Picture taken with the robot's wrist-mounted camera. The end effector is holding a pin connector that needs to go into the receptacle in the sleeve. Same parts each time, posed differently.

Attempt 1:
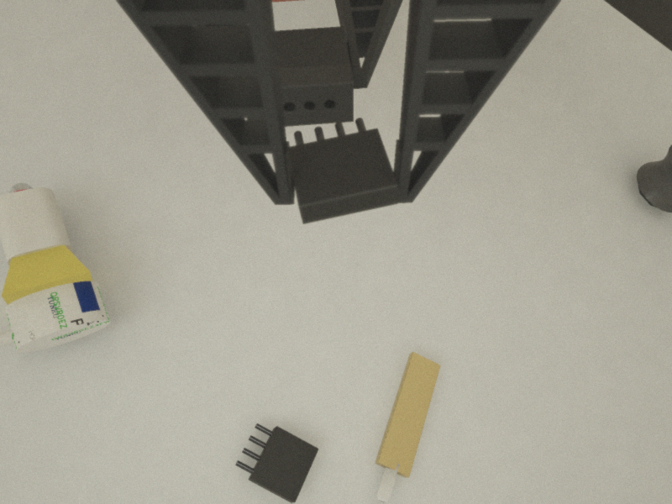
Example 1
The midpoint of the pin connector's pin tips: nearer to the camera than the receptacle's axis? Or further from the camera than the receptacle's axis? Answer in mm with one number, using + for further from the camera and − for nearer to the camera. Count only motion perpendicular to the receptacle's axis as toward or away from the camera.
-0.2
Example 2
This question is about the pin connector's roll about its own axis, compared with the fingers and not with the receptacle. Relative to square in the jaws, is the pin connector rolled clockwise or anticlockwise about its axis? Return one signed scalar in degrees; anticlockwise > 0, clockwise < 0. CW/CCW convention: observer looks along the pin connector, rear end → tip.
5.4
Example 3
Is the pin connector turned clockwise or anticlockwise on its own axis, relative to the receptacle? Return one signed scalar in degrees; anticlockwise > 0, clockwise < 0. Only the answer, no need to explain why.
5.4
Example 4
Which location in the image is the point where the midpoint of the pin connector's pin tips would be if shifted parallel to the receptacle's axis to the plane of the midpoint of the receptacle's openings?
(325, 103)
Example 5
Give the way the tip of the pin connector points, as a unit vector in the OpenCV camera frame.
[-0.18, -0.78, 0.60]

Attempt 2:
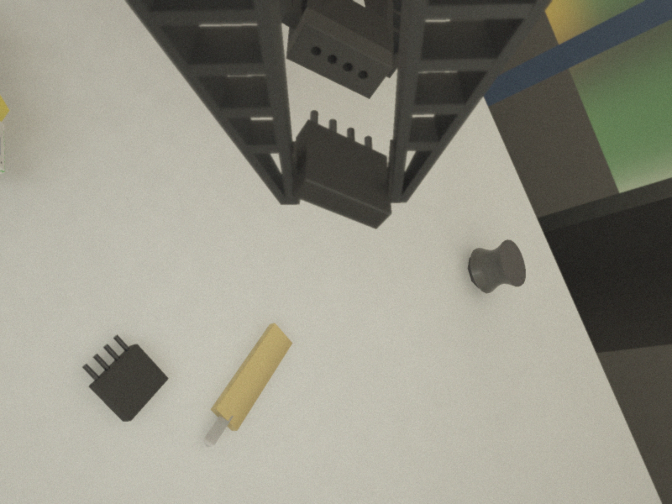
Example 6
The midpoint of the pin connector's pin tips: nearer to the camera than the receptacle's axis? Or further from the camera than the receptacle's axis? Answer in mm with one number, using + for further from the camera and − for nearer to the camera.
-2.3
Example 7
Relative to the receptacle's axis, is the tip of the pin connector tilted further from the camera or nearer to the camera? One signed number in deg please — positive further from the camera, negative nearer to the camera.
0.0
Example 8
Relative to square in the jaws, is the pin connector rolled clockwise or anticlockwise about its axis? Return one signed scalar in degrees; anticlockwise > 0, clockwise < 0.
-31.8
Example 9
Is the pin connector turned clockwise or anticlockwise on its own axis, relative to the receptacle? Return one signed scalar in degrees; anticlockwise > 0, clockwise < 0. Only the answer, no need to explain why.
-1.1
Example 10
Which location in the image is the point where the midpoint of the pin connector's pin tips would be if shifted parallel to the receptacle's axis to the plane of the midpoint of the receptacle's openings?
(340, 56)
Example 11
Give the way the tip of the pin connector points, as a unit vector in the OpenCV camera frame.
[0.00, -0.79, 0.61]

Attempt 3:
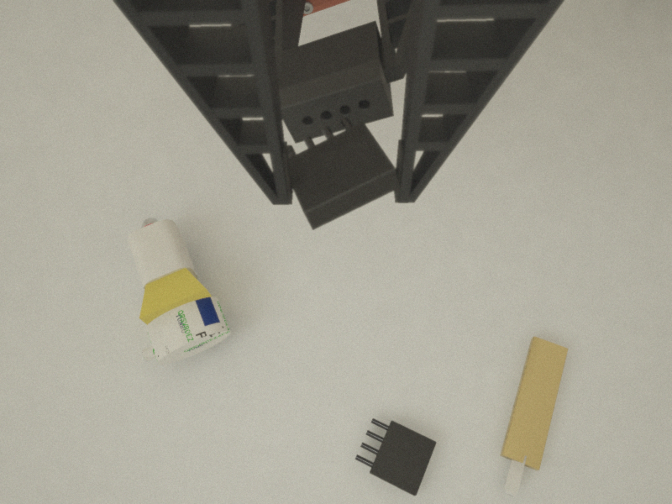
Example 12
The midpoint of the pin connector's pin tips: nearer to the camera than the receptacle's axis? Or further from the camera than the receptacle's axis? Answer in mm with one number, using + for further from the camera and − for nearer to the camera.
-0.5
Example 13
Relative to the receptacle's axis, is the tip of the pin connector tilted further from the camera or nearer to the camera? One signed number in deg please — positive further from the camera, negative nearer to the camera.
7.5
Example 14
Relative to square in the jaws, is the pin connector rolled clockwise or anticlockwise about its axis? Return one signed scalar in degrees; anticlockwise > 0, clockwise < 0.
17.0
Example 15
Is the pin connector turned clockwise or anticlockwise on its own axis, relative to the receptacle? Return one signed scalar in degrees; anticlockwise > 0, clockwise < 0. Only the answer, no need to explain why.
-2.5
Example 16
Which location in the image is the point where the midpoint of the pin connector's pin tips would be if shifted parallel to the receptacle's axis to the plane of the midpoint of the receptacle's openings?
(317, 111)
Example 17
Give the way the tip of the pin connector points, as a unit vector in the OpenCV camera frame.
[-0.32, -0.68, 0.66]

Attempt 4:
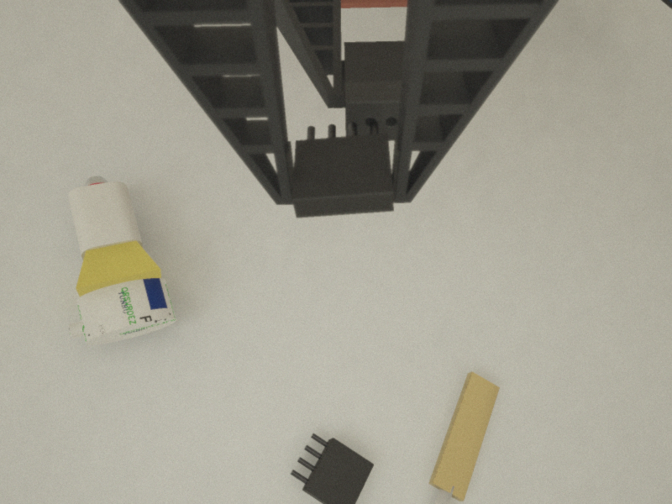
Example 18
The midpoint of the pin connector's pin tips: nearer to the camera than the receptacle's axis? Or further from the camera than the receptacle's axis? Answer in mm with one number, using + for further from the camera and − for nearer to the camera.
-2.0
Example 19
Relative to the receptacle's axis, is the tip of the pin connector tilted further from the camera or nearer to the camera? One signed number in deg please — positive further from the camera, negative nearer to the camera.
0.0
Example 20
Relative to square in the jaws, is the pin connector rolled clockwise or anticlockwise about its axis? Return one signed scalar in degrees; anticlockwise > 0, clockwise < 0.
4.8
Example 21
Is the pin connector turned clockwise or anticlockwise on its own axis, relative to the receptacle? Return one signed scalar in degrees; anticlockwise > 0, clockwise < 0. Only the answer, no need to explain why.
4.8
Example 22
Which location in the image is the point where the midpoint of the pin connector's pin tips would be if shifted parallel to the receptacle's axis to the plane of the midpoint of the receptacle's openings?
(342, 120)
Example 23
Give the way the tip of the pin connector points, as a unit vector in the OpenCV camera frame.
[0.00, -0.79, 0.61]

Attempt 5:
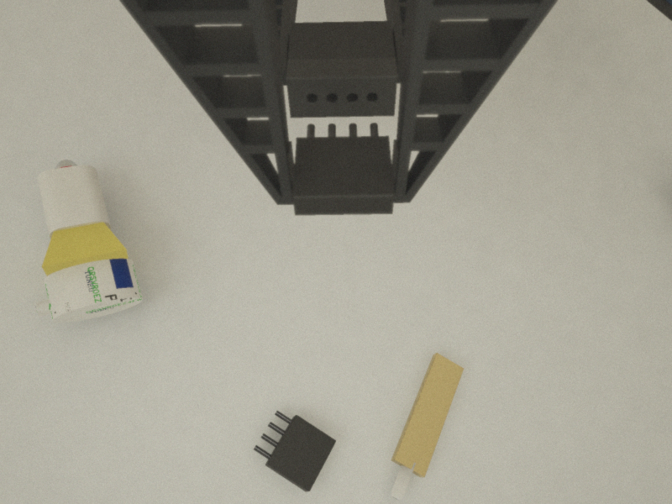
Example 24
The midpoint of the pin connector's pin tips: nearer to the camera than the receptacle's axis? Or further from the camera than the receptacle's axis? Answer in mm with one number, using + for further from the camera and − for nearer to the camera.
0.0
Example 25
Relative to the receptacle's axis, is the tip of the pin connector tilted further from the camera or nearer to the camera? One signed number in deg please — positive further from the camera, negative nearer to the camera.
0.0
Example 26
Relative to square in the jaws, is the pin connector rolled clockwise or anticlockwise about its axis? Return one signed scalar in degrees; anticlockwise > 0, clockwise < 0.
0.0
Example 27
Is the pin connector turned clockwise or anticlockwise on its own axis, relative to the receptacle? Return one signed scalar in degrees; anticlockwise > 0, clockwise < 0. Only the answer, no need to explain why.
0.0
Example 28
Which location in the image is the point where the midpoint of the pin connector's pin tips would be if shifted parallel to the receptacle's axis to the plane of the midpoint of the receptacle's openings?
(342, 98)
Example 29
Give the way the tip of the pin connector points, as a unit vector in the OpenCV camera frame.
[0.00, -0.79, 0.61]
